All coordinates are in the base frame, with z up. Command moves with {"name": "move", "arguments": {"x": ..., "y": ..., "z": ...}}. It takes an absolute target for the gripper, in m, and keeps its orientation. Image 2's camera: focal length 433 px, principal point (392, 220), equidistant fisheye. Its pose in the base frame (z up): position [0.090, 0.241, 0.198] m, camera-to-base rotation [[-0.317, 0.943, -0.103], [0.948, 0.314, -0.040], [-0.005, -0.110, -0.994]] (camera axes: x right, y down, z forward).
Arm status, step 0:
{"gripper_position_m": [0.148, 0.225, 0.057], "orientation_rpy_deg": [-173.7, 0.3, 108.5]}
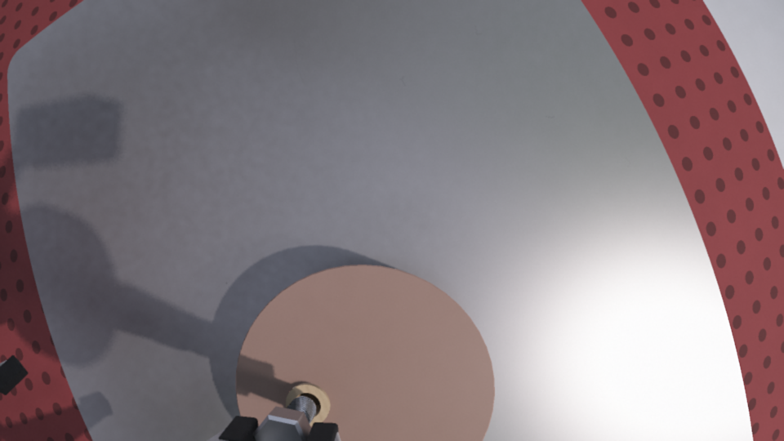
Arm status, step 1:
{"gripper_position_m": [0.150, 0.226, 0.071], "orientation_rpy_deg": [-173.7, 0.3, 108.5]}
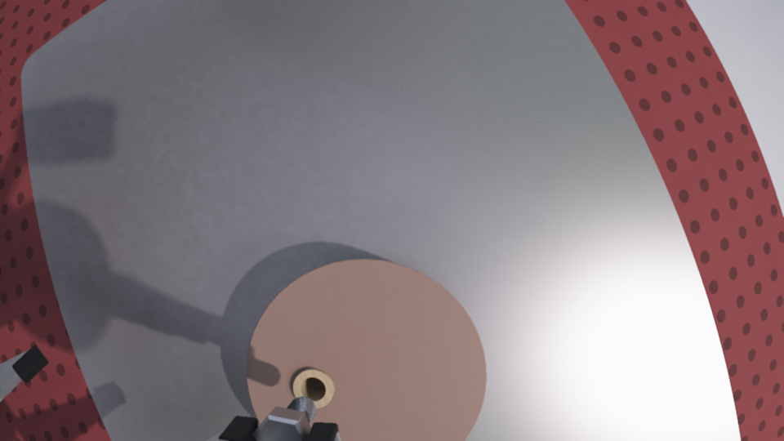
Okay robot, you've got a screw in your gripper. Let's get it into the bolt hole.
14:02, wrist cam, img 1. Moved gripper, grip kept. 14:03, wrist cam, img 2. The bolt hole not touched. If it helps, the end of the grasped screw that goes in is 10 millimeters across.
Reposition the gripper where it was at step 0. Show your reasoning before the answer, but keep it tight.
Now at [0.150, 0.226, 0.071]
Move by [-0.002, -0.001, -0.014]
x: 0.150 - 0.002 = 0.148
y: 0.226 - 0.001 = 0.225
z: 0.071 - 0.014 = 0.057
Answer: {"name": "move", "arguments": {"x": 0.148, "y": 0.225, "z": 0.057}}
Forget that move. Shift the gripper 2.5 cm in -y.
{"name": "move", "arguments": {"x": 0.150, "y": 0.201, "z": 0.071}}
